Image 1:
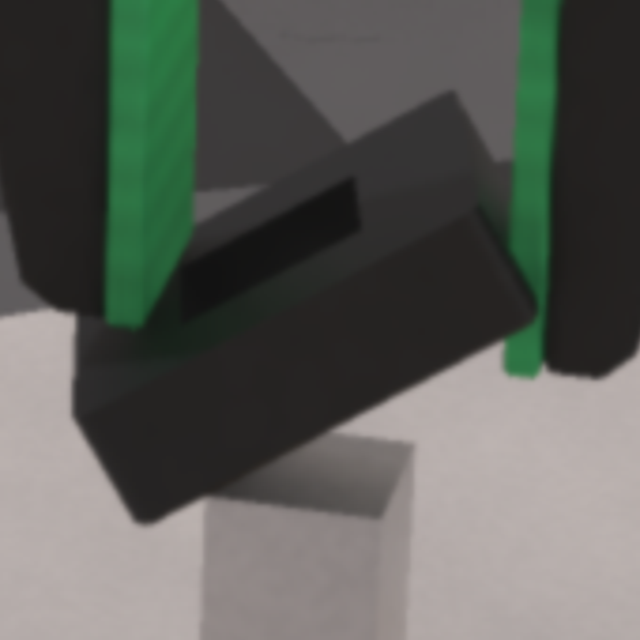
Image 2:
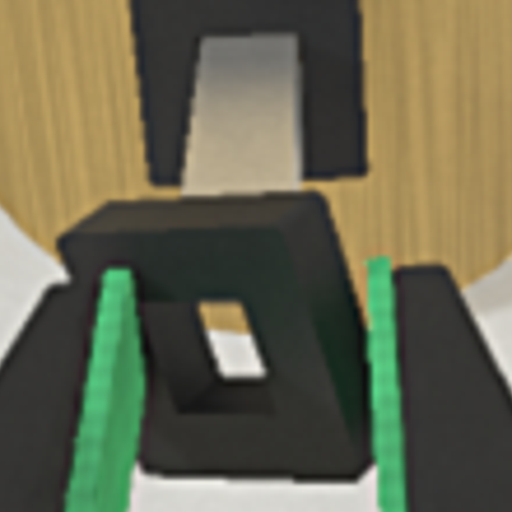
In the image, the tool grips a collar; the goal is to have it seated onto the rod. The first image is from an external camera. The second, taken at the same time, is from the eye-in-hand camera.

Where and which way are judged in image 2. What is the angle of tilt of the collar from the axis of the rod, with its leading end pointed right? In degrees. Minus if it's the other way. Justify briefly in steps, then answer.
Leading end at (252, 319)
10 mm back along its center line: (164, 394)
If it were straight, that would be at (248, 402)
The difference has a component of 84.5 px left
At about 16.38 px/mm, that's 84.5 / 16.38 = 5.2 mm
Its back end leans asin(5.2 / 10) = 31° that way, so its leading end points right
So: 31
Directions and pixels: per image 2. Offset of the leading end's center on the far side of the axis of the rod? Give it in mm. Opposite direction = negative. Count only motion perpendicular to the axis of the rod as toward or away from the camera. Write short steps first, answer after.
Image 2: leading end at (252, 319), rod at (239, 256)
Image 1: leading end at (332, 358), rod at (311, 469)
Let g be the gap along the axis, d the offset away from image 2's camera, and s the offset to the right in image 2
s ≈ 1.1 mm
In image 2 it looks 4.1 mm out along the axis: 0.49 g + 0.87 d - 0.01 s = 4.1
In image 1 it looks 4.6 mm out along the axis: 0.9 g - 0.42 d - 0.14 s = 4.6
Solving: g = 5.9 mm, d = 1.4 mm
So: 1.4
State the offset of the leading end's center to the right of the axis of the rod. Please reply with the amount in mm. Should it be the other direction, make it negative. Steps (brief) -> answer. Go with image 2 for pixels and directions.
Leading end at (252, 319), rod at (239, 256)
Gap along the axis ≈ 6.0 mm
Pushed straight on, it lands at (255, 274)
Its miss has a component of 16.6 px right
Scale that way ≈ 14.73 px/mm
Offset = 16.6 / 14.73 = 1.1 mm
So: 1.1
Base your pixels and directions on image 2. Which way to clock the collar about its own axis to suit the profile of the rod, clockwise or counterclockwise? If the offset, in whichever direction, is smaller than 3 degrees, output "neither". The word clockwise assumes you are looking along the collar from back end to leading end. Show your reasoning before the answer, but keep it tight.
Across its leading end, its midline runs from (210, 193) to (293, 438)
Matched to the rod, that would run from (242, 196) to (262, 433)
So it's rolled about 15° counterclockwise
So: Clockwise
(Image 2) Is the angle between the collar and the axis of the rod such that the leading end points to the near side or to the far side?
Near side
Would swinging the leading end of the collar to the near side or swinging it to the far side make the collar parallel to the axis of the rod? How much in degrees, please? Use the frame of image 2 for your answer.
5 degrees to the far side
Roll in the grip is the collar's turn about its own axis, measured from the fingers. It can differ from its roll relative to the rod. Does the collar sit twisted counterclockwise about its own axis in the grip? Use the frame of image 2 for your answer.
Yes
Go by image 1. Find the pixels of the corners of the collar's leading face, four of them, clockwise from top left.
(137, 392), (514, 193), (544, 321), (136, 535)
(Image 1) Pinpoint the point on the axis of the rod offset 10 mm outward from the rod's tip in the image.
(320, 252)
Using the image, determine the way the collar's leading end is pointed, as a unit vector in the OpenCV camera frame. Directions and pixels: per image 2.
[0.42, -0.44, 0.79]
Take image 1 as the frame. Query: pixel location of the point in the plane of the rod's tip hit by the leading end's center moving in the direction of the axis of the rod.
(326, 487)
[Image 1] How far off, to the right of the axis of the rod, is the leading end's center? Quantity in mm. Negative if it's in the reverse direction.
0.7
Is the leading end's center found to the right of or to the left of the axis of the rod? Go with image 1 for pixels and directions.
Right
